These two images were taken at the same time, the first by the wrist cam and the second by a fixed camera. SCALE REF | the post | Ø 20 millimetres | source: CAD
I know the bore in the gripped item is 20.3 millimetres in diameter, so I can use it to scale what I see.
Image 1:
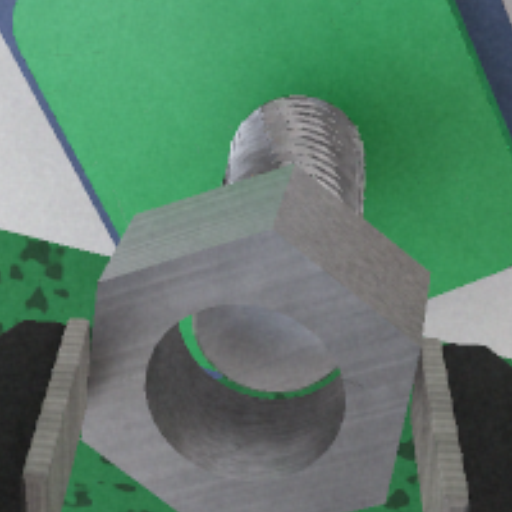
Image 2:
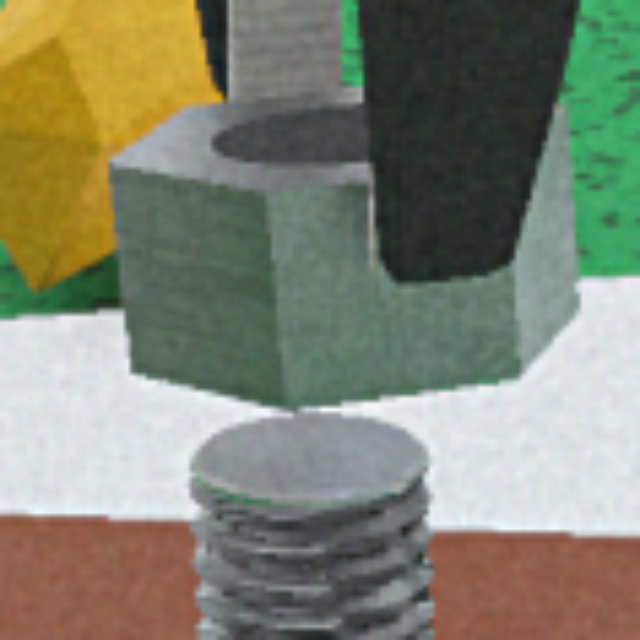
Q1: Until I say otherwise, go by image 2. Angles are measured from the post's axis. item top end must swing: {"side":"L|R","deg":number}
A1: {"side":"R","deg":3}
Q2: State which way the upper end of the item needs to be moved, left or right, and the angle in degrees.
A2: Right, 3 degrees
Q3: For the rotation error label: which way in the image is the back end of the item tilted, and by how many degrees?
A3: Left, 3°
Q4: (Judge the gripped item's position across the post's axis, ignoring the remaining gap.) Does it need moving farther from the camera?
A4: No.
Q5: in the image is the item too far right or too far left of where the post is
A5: too far right
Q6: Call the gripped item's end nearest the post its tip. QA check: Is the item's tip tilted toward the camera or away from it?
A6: The tip is tilted 4° toward the camera.
